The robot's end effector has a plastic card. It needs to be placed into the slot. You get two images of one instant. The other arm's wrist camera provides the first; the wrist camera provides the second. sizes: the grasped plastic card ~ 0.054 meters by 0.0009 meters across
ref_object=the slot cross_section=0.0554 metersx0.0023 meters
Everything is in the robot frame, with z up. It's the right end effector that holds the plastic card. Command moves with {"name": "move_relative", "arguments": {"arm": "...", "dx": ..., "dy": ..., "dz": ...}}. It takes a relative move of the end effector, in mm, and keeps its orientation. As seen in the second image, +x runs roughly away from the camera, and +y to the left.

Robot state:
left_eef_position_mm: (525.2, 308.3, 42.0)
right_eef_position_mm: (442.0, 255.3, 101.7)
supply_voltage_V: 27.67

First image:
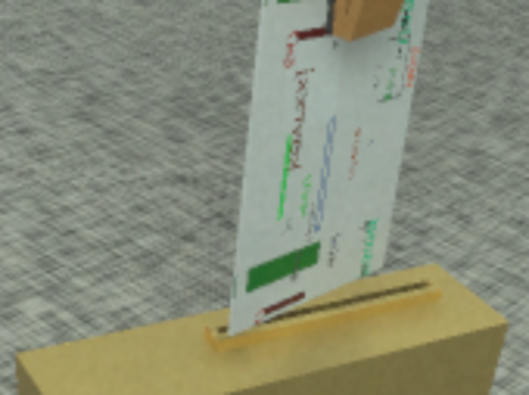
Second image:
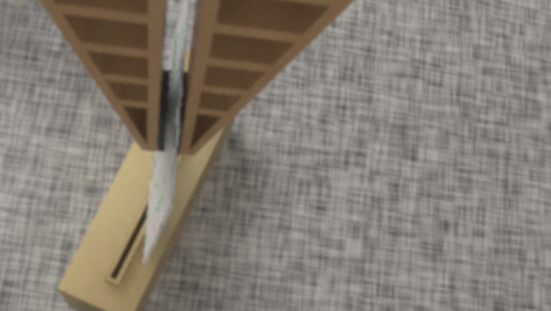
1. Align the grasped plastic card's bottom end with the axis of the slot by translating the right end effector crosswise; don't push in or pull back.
{"name": "move_relative", "arguments": {"arm": "right", "dx": -6.5, "dy": 0.4, "dz": 0.0}}
